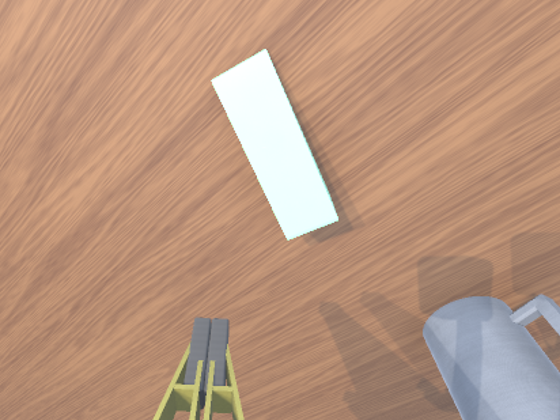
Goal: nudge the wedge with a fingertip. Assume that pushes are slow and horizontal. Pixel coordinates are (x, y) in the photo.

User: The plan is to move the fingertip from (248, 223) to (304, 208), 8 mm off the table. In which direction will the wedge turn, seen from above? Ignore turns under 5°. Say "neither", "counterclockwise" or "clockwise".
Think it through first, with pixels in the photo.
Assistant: In the photo, it goes mostly right.
The center of mass is at (286, 168).
The push's line passes below the center of mass.
Pushing right, below the center of mass, turns it counterclockwise.
Answer: counterclockwise
